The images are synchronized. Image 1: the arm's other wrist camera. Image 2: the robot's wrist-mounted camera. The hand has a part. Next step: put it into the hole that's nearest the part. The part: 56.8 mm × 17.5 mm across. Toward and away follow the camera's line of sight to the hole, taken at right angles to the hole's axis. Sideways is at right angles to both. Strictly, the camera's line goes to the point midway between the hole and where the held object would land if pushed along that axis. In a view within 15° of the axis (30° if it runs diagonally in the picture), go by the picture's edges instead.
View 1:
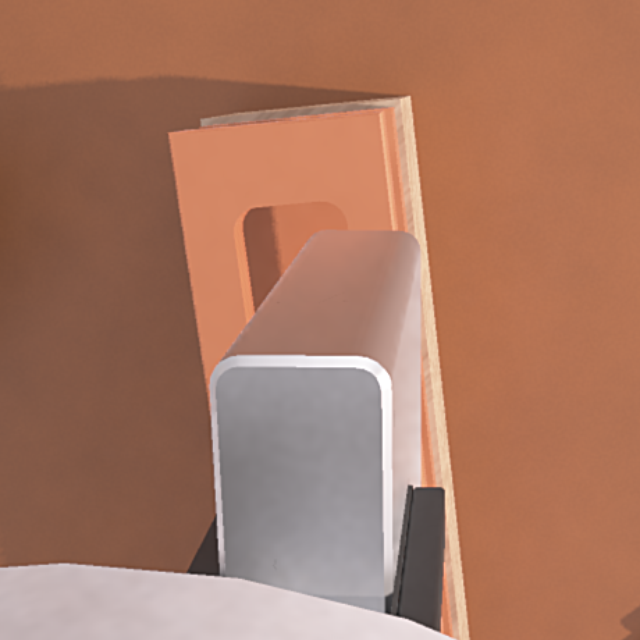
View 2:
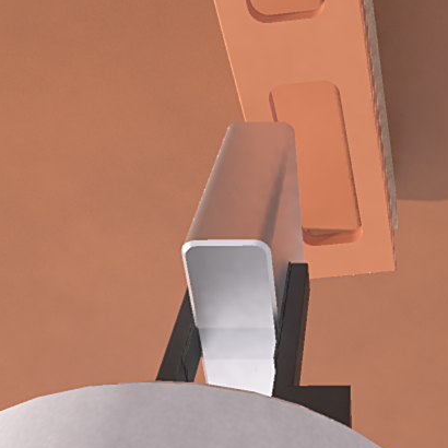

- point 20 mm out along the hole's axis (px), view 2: (314, 211)
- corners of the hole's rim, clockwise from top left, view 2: (265, 86), (337, 78), (364, 241), (302, 247)
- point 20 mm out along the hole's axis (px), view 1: (285, 408)
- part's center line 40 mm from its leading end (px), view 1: (325, 552)
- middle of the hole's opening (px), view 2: (318, 169)
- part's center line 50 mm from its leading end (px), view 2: (240, 342)
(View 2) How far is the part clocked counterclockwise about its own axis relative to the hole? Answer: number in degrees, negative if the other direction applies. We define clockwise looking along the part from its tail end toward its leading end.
-6
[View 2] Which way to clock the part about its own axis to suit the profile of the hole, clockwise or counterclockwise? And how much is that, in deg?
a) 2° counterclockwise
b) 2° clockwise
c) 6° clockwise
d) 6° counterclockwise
d
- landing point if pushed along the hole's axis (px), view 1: (379, 363)
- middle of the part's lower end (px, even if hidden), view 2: (269, 211)
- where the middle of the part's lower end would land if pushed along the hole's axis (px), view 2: (276, 172)
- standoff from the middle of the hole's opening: 18.9 mm
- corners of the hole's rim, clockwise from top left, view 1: (230, 210), (344, 198), (383, 514), (275, 524)
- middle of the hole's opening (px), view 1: (308, 366)
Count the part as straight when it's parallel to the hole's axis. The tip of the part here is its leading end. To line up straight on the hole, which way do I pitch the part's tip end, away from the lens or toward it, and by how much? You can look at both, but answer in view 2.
Toward the lens, 4°
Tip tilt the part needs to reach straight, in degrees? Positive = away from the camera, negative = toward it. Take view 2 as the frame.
-4°
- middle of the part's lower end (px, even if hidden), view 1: (366, 402)
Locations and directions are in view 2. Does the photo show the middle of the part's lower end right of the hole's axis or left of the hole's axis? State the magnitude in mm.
left, 12.4 mm
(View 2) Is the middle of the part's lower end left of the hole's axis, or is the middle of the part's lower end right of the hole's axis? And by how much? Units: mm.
left, 12.4 mm
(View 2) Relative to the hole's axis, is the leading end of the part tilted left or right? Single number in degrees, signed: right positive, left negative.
+1
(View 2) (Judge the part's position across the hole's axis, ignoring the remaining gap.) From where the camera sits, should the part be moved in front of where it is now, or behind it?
in front
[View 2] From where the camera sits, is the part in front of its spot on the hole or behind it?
behind
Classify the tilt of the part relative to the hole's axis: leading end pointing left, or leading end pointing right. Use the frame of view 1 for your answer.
left
